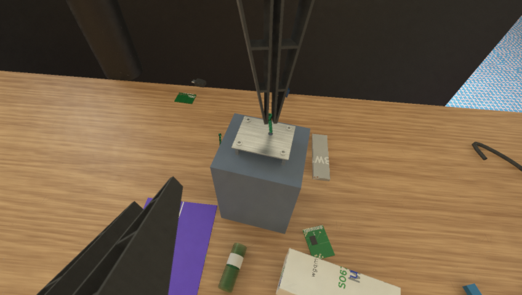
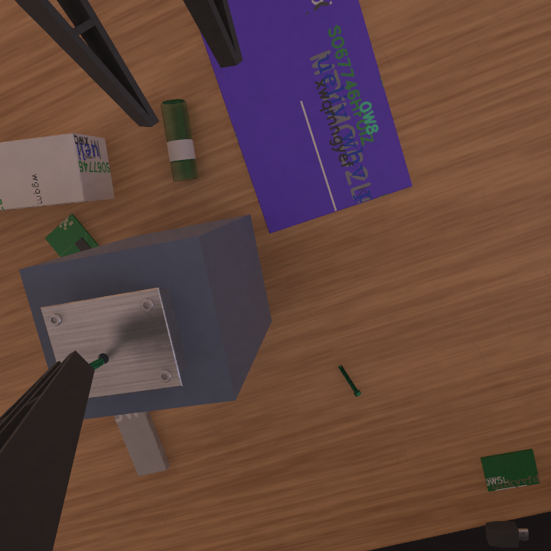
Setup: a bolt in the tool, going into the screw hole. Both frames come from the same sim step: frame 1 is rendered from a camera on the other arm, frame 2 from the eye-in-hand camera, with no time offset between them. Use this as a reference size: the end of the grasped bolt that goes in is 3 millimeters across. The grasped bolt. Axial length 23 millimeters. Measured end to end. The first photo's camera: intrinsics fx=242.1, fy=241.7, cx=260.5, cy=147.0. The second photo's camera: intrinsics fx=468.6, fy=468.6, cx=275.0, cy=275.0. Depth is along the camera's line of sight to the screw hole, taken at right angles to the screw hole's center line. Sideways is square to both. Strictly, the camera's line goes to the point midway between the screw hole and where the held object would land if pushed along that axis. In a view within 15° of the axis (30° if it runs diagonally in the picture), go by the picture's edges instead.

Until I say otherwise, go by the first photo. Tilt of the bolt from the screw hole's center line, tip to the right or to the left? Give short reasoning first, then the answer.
Tip at [270, 131]
20 mm back along its center line: [269, 117]
If it were straight, that would be at [272, 115]
The difference has a component of 2.8 px to the left
At about 1.22 px/mm, that's 2.8 / 1.22 = 2.3 mm
Its rear end leans asin(2.3 / 20) = 7° that way, so its tip points to the right
=> right
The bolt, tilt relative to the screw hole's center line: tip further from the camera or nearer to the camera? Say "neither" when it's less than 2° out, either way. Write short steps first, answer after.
If it were straight, the bolt would be seen about 42° from end-on
It's seen about 36° from end-on
Its rear end leans 42 - 36 = 6° nearer to the camera, so its tip points further from the camera
=> further
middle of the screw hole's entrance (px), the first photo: [270, 133]
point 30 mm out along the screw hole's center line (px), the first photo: [273, 108]
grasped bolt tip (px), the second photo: [100, 361]
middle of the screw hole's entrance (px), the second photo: [103, 358]
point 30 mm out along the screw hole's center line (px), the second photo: [59, 392]
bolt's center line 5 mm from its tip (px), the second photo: [94, 365]
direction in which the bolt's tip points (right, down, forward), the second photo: [0.05, -0.06, 1.00]
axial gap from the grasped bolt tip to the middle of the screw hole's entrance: 2.3 mm
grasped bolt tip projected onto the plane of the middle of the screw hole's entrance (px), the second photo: [103, 359]
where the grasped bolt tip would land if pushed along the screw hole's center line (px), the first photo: [270, 133]
